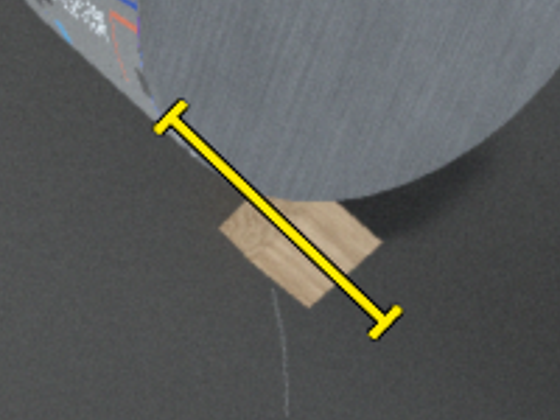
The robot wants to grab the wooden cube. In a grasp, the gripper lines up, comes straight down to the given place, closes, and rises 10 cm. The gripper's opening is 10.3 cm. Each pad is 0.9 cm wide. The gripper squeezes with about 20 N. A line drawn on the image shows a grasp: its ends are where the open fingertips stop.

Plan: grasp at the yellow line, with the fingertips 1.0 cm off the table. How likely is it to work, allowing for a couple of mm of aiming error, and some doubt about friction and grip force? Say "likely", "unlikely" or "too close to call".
likely
